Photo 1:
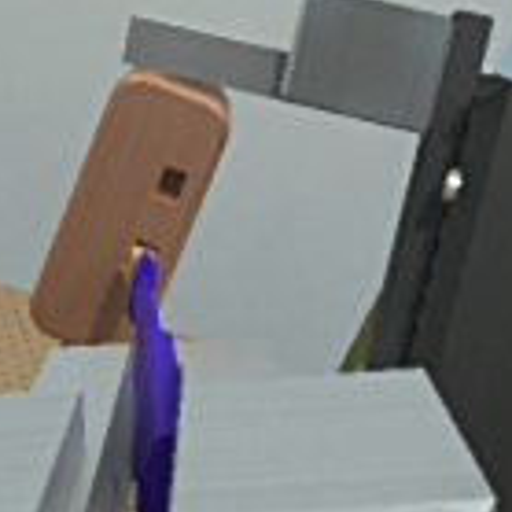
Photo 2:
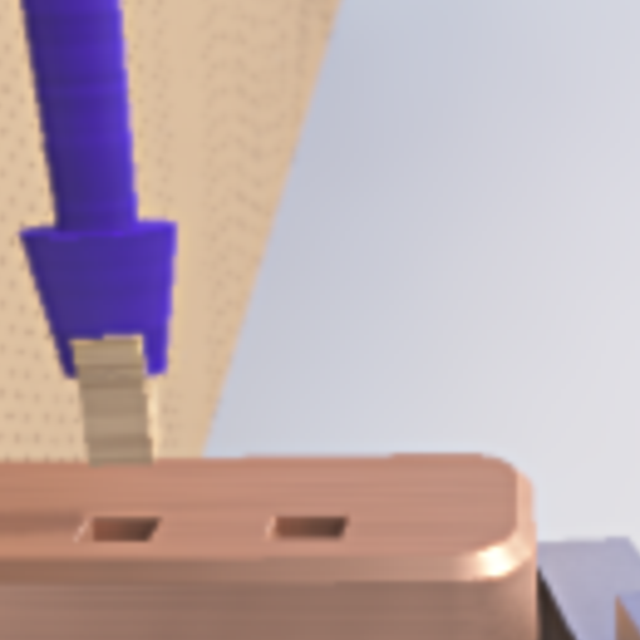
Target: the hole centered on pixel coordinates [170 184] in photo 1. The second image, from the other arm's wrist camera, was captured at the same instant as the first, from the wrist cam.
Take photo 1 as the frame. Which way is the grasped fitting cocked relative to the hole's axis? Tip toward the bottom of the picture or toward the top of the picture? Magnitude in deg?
Up, 1°
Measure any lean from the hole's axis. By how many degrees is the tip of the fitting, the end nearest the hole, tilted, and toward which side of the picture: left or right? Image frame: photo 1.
7° to the left
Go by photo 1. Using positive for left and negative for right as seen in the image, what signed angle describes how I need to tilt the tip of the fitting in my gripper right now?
-7°
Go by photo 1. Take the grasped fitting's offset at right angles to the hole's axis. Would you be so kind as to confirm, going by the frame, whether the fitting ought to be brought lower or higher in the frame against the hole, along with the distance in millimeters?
Higher, 11 mm
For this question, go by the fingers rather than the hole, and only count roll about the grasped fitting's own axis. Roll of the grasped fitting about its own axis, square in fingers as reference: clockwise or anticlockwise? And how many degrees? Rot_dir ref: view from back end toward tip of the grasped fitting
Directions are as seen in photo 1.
Can't tell exactly from this view: somewhere between 33° clockwise and 1° clockwise. I'd look again from closer, or from another side.
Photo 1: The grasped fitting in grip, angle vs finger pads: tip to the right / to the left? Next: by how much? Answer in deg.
Left, 6°
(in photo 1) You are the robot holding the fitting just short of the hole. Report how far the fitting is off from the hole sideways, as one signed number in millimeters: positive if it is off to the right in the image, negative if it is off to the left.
-5 mm
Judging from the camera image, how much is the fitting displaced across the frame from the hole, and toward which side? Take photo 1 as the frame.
5 mm toward the left
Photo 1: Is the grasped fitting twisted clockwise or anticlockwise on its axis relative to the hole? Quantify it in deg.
Can't tell exactly from this view: somewhere between 2° clockwise and 30° anticlockwise. I'd look again from closer, or from another side.
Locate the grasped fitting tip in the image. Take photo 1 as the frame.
(139, 260)
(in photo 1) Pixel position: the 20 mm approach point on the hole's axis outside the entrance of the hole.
(162, 211)
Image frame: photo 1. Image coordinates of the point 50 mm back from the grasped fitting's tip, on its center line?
(153, 387)
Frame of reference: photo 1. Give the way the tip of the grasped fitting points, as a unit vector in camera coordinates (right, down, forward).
[-0.16, -0.17, 0.97]
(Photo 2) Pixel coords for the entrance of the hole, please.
(307, 526)
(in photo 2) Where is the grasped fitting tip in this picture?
(125, 454)
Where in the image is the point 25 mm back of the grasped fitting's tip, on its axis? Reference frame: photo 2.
(80, 81)
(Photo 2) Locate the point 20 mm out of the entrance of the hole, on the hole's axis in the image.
(284, 229)
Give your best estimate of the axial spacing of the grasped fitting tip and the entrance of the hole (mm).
5 mm
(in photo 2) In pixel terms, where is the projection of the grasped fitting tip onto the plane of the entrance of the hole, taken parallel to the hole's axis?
(132, 527)
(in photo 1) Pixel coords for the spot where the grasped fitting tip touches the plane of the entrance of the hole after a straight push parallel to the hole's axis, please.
(141, 252)
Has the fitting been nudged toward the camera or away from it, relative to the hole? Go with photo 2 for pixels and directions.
Away from it
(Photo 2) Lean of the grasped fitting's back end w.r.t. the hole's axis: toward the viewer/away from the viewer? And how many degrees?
Toward, 7°
